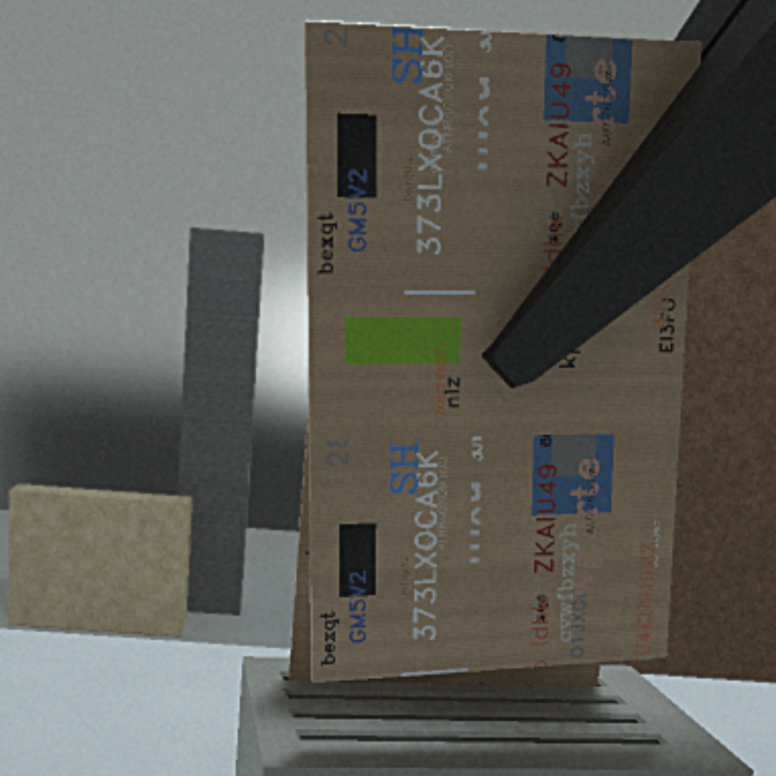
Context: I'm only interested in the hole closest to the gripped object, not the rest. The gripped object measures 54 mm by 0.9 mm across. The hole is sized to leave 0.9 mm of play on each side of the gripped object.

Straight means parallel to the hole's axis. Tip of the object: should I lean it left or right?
Left.
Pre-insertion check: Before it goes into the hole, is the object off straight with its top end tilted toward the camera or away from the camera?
Its top end is tilted 2° away from the camera.
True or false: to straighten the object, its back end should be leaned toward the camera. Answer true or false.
true
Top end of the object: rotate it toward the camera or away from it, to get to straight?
Toward
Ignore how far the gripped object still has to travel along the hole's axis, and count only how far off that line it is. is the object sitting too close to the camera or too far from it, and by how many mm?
too close to the camera, 1.3 mm
